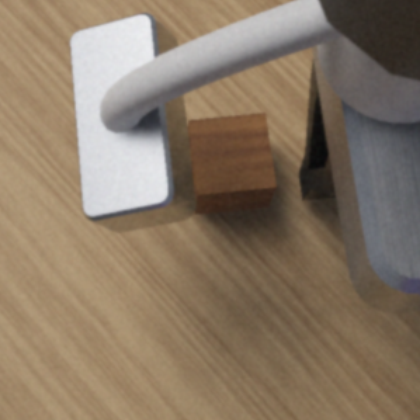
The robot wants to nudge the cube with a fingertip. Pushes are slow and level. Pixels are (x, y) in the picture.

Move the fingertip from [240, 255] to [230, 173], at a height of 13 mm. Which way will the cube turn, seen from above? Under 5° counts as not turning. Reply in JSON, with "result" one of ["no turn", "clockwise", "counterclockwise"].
{"result": "no turn"}

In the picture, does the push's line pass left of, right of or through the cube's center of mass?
Through it

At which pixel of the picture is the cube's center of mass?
[229, 164]

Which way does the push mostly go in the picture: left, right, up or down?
up
